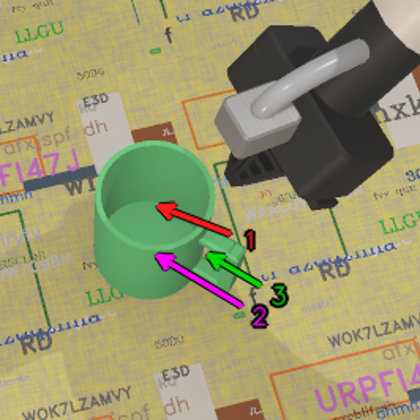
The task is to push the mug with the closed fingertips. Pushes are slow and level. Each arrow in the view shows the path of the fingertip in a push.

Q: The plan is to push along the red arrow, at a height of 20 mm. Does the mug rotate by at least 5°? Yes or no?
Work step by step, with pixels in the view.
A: The push goes from (229, 233) to (159, 206).
In the view, it goes mostly left.
The center of mass is at (158, 231). Projected to the push's height, it's at (157, 242).
The push's line passes above the center of mass.
Pushing left, above the center of mass, turns it counterclockwise.
Answer: Yes
